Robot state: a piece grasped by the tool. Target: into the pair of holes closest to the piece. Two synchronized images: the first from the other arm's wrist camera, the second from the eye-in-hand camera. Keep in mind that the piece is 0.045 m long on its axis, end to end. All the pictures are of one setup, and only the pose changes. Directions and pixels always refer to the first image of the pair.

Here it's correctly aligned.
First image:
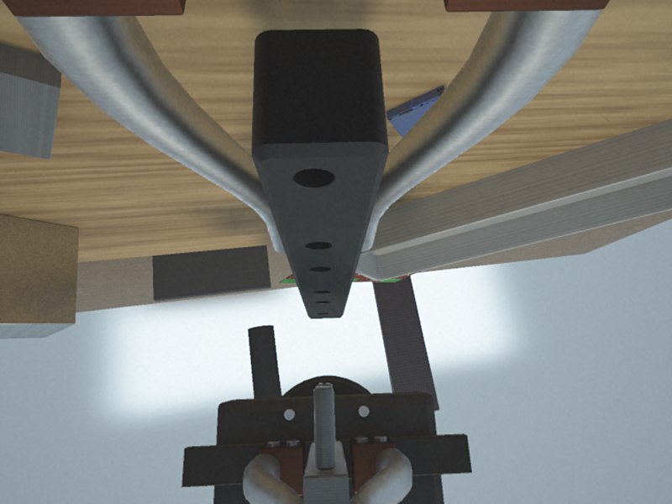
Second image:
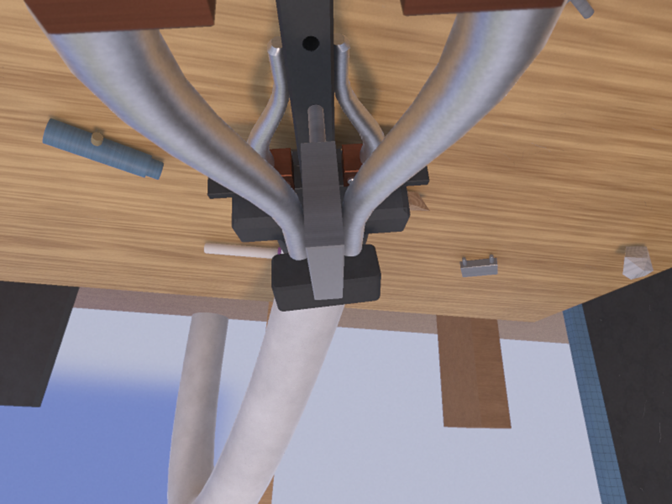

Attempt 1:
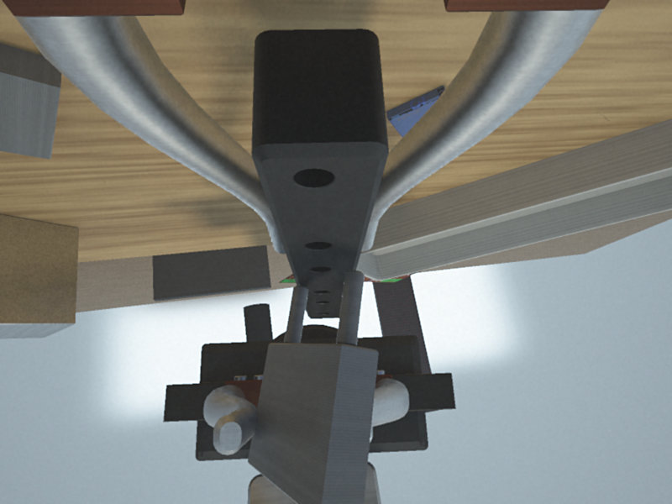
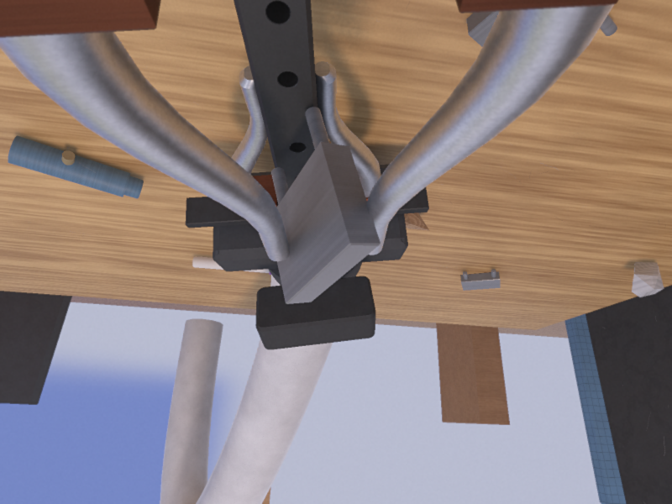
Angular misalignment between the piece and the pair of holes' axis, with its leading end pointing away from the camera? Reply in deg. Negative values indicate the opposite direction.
0
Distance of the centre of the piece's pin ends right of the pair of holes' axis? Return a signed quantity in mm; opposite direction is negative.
1.0
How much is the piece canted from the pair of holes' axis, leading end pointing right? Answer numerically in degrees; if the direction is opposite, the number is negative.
10
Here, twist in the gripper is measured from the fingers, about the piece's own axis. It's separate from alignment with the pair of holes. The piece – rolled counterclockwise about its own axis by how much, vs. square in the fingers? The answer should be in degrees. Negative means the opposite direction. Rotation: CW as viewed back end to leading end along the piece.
-29
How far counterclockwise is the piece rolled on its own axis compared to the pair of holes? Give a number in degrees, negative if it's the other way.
-29
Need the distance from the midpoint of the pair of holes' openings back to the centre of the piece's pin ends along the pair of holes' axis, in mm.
1.5 mm

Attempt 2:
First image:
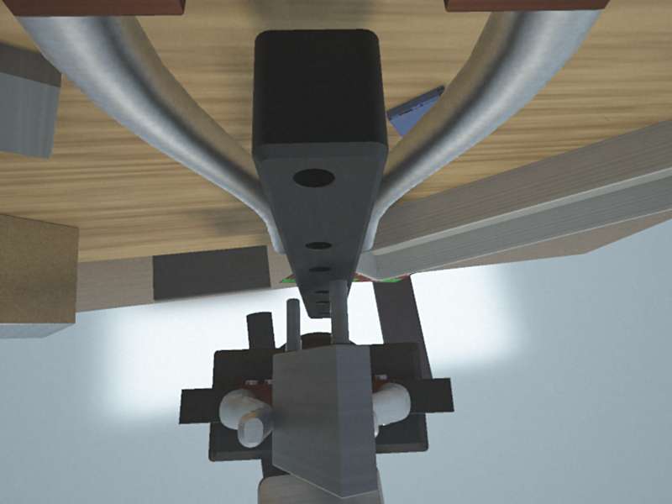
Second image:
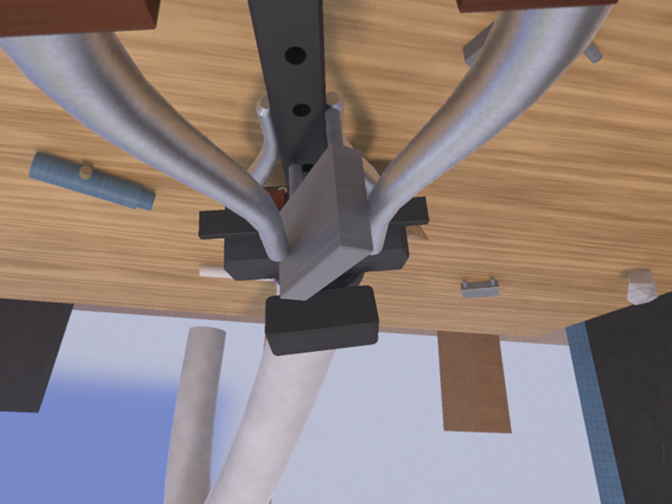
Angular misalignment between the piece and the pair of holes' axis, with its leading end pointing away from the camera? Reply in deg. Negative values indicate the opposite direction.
0
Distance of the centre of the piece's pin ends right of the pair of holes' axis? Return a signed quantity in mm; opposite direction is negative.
-2.2
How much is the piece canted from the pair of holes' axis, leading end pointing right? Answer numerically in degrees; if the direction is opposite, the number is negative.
0
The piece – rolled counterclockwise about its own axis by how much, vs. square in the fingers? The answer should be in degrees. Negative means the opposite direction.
-28
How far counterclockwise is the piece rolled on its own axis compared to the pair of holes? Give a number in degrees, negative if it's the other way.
-28
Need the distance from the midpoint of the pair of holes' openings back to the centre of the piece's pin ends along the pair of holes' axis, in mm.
1.6 mm

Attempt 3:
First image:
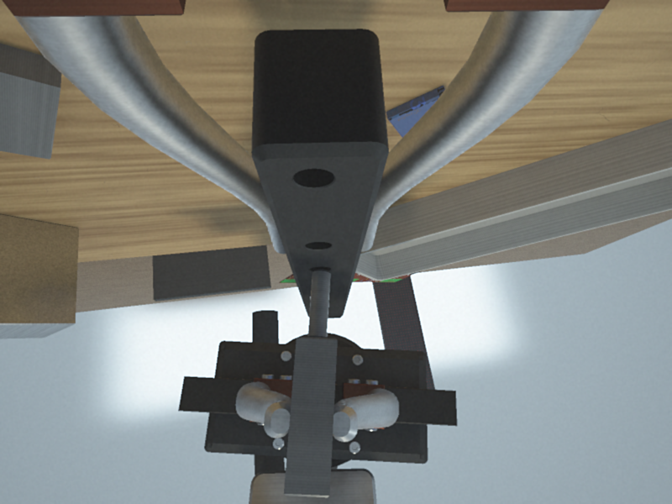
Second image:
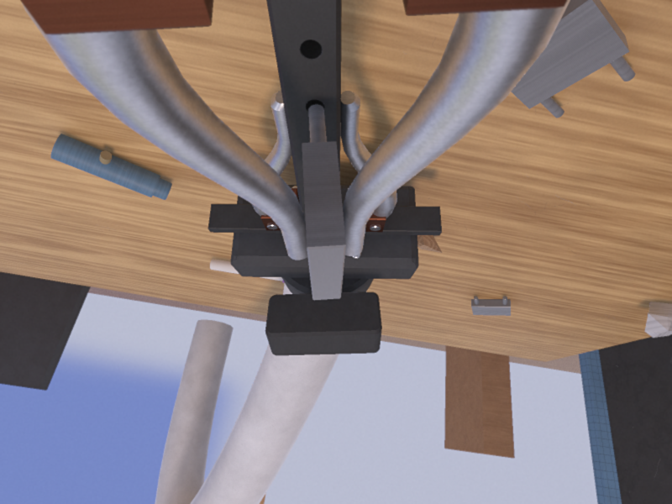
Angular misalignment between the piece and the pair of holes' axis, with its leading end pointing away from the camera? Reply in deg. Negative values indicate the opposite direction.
1
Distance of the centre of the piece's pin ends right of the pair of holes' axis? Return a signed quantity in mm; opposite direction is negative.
0.0
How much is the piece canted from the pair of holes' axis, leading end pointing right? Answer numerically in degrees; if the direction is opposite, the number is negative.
5
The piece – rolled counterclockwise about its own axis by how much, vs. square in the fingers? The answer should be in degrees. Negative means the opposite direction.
-1
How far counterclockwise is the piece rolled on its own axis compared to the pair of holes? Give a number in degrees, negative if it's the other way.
-1
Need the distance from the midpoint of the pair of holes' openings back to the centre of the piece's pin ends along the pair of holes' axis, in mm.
0.5 mm
